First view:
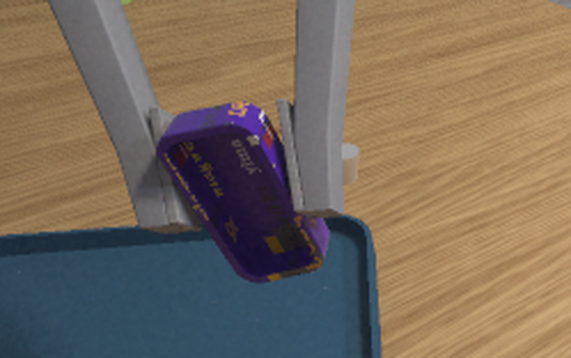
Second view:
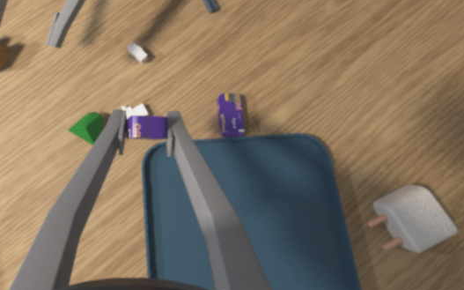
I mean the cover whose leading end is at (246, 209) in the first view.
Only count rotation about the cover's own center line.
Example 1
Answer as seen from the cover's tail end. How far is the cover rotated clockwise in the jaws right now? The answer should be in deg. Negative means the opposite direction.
8

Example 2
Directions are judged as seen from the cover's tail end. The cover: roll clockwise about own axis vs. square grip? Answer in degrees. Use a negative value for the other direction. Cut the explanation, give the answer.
8
